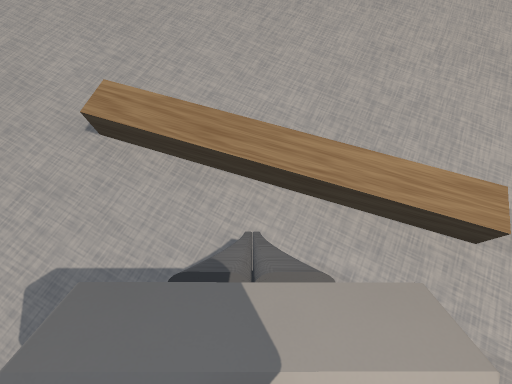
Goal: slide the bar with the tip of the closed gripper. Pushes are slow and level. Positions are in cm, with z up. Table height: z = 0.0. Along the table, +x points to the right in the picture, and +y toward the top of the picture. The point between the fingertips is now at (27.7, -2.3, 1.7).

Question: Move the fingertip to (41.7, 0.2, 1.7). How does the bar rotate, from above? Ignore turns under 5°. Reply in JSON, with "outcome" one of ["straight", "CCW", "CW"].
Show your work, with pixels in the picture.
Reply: The push goes from (252, 243) to (498, 201).
In the picture, it goes mostly right.
The center of mass is at (280, 157). Projected to the push's height, it's at (281, 153).
The push's line passes below the center of mass.
Pushing right, below the center of mass, turns it counterclockwise.
Answer: {"outcome": "CCW"}

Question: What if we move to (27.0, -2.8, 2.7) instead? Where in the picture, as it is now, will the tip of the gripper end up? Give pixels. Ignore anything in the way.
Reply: (238, 248)
